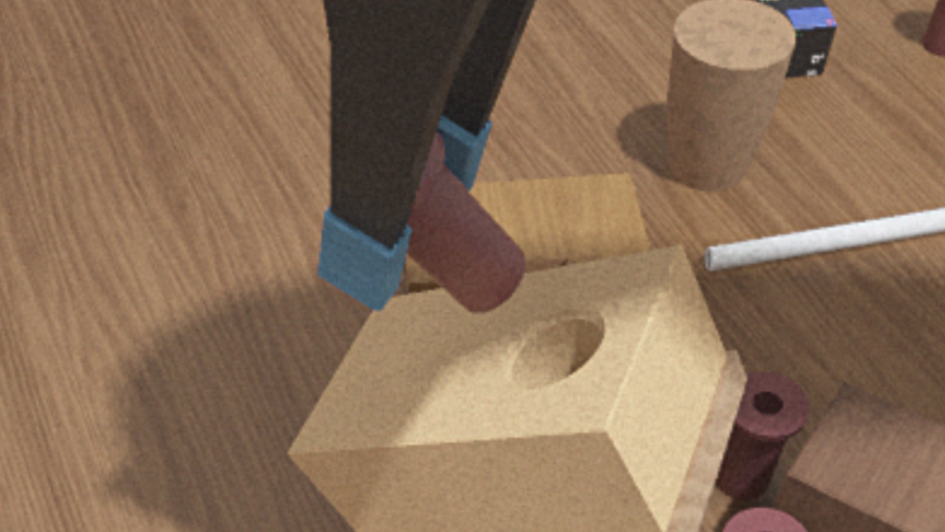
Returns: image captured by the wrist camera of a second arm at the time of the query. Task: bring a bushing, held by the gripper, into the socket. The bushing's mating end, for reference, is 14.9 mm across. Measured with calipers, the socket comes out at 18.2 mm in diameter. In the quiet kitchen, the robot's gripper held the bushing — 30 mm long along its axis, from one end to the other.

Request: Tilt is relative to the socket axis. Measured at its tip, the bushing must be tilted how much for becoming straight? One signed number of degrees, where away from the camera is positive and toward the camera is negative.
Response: -12°

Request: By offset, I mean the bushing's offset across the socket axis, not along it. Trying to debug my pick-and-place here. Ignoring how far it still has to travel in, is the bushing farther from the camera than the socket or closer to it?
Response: Farther

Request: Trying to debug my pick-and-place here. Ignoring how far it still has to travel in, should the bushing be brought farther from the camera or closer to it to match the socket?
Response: Closer

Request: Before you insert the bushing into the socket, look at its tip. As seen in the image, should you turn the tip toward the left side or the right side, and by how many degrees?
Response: The left side, 12 degrees

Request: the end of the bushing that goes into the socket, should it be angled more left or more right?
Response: left

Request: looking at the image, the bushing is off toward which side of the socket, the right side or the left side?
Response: the left side

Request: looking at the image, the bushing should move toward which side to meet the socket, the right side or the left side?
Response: the right side

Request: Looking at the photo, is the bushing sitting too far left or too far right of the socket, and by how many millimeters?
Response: Too far left, 3.3 mm
